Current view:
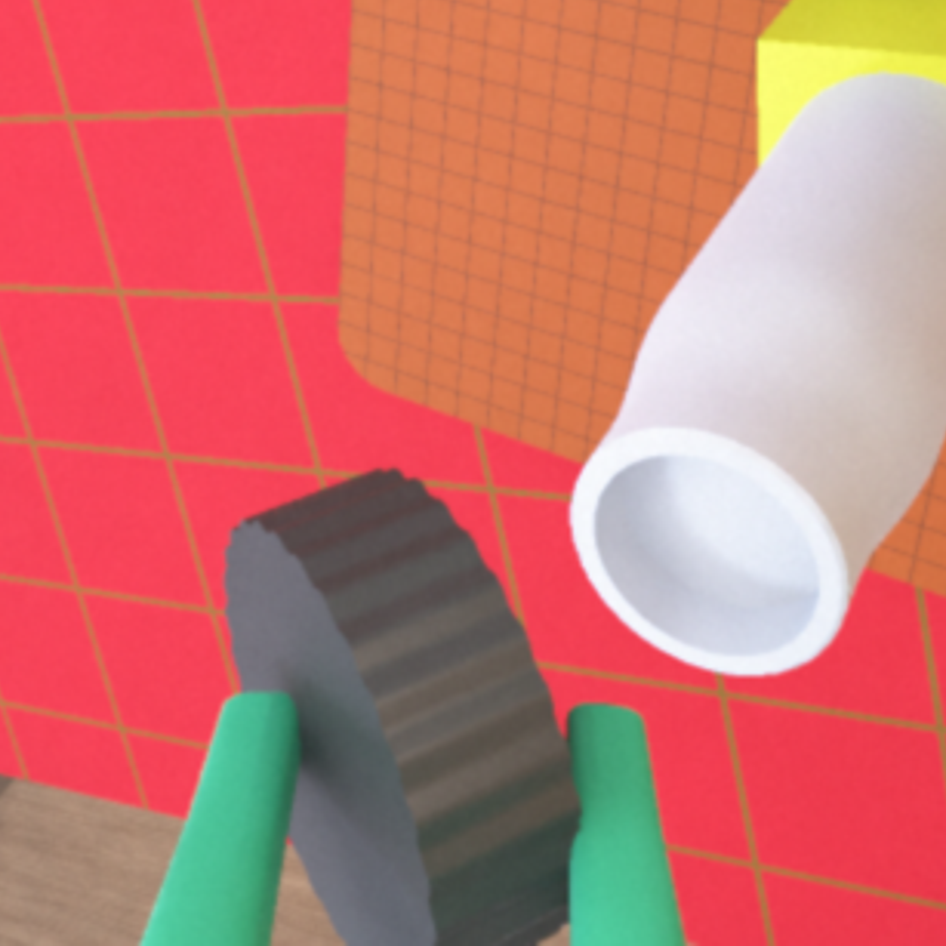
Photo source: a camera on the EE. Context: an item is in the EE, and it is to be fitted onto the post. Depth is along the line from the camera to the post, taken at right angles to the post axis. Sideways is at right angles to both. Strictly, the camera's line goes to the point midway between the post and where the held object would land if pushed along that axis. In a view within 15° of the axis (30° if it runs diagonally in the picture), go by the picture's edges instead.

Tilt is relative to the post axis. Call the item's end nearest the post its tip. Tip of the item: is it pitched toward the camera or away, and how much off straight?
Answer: Toward, 16°

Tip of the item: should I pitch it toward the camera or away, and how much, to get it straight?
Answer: Away, 16°

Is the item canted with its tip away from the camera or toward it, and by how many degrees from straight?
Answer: Tip toward the camera, 16°

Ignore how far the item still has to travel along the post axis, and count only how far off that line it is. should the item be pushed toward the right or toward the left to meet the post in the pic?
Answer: toward the right

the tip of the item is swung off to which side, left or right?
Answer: right

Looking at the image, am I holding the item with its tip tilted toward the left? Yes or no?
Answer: No

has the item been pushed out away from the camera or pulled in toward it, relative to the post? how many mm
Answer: pulled in toward the camera, 18.3 mm

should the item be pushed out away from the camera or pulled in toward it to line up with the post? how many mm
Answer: pushed out away from the camera, 18.3 mm
